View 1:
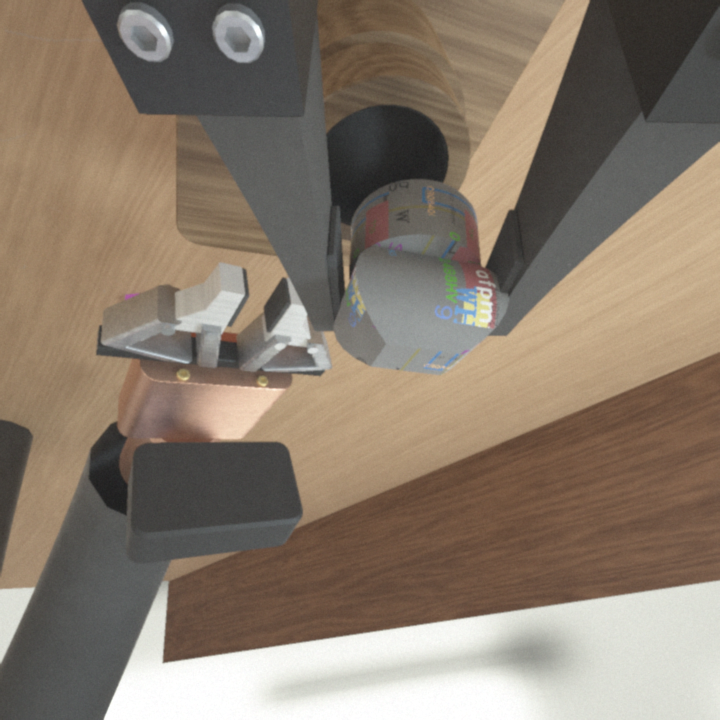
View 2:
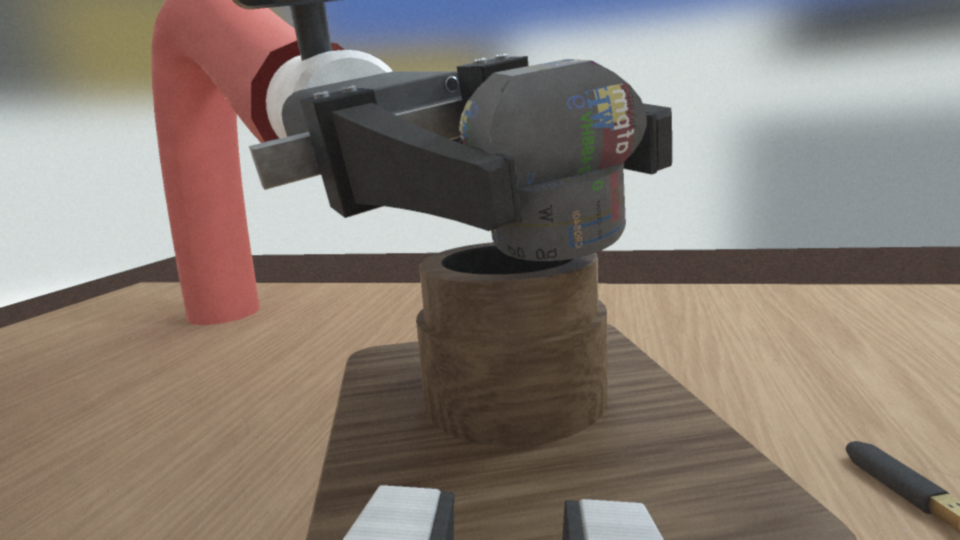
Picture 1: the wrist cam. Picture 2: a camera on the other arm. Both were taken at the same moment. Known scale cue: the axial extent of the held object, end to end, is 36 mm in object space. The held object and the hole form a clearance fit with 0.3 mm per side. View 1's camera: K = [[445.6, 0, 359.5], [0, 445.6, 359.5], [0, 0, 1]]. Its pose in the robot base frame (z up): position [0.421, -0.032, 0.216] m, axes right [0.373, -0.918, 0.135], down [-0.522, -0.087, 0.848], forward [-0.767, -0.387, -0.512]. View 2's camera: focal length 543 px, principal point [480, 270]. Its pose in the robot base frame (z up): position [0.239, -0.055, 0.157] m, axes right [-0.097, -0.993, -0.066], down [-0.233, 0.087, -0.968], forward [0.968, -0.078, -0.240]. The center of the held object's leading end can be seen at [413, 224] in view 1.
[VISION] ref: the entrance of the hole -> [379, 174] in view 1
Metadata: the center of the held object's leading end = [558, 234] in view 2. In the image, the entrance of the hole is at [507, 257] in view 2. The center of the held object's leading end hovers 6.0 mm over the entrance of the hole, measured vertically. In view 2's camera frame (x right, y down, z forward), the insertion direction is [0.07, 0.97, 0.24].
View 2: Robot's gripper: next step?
Tilt the held object's tail end 4.2° to the right and 11.5° away from the viewer, pivoting on its leading end. Shift the held object 12.1 mm to the left and 4.6 mm away from the viewer. Then slide it straight in.
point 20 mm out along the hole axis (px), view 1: [395, 235]
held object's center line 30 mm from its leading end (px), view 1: [415, 333]
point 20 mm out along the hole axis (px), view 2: [502, 174]
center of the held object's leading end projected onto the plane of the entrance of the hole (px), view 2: [558, 259]
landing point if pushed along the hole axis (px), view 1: [408, 208]
